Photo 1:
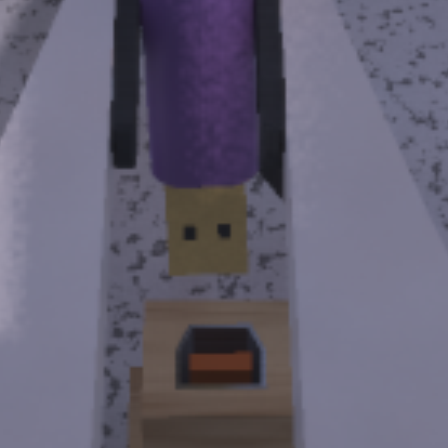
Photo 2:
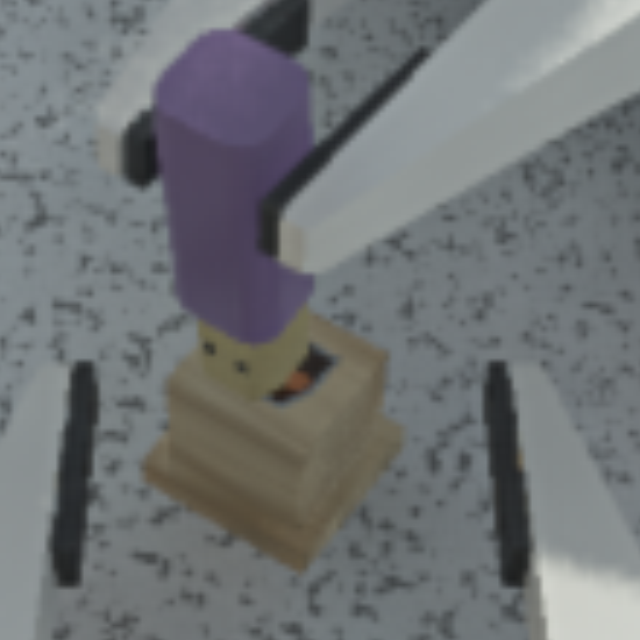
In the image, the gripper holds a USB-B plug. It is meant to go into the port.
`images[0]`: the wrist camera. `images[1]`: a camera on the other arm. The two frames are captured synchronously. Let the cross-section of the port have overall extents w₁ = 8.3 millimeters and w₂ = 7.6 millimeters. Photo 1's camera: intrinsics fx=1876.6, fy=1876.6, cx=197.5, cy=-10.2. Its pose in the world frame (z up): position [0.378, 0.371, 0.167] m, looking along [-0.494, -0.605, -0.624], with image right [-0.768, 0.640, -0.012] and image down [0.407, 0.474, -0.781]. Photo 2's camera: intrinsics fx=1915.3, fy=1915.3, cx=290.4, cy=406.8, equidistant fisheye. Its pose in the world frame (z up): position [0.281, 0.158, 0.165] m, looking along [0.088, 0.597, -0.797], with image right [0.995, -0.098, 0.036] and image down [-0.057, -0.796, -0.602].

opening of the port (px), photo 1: [220, 356]
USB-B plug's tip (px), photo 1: [208, 253]
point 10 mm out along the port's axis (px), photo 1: [220, 290]
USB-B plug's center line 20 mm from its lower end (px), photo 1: [201, 93]
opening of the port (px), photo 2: [278, 365]
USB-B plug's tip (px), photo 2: [250, 361]
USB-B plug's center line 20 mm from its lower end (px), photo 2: [241, 238]
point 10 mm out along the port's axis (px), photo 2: [281, 299]
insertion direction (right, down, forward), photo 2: [-0.04, 0.60, 0.80]
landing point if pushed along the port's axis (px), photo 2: [249, 414]
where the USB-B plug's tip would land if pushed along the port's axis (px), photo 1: [209, 307]
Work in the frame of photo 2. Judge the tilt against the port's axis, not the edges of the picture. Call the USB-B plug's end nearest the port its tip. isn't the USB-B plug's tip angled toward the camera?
no
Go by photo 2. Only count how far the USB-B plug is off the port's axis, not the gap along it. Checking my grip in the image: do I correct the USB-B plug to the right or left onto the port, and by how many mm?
Right, 2.7 mm
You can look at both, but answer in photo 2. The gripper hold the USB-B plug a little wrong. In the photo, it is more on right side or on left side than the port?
Left side
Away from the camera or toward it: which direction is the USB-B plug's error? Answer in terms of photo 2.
Toward the camera.
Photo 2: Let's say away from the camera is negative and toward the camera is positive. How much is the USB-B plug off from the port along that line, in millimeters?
+6.2 mm
